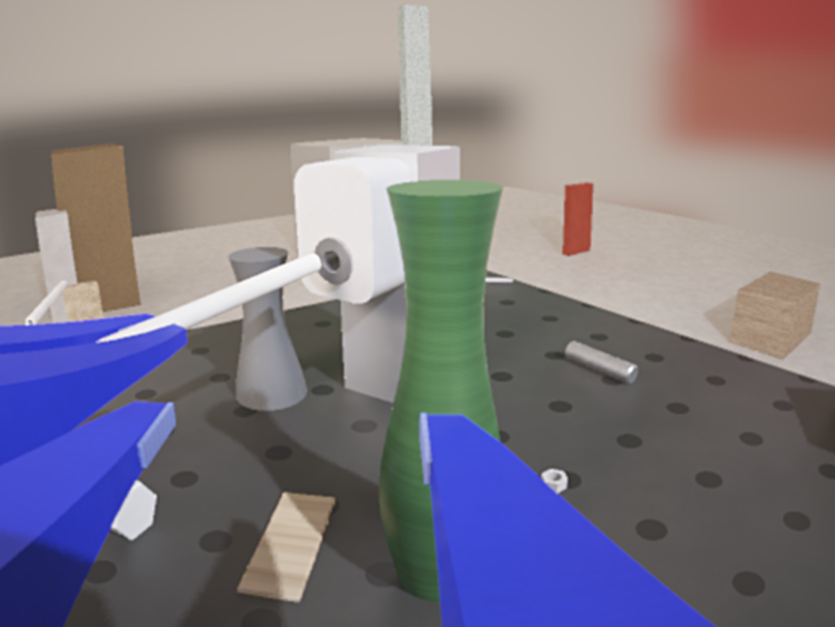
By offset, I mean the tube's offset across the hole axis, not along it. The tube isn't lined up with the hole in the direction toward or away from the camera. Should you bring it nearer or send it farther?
Nearer
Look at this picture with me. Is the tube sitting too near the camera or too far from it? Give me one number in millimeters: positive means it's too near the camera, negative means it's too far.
-2.1 mm
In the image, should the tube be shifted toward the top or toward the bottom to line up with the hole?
Toward the bottom
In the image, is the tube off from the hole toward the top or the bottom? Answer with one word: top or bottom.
top
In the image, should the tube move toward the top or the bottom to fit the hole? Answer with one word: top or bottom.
bottom
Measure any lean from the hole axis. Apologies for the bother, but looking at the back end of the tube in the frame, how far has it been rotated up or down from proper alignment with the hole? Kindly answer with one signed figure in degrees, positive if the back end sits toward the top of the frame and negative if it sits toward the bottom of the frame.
-2°
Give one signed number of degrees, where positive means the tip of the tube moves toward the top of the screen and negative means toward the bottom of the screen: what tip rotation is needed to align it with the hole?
-2
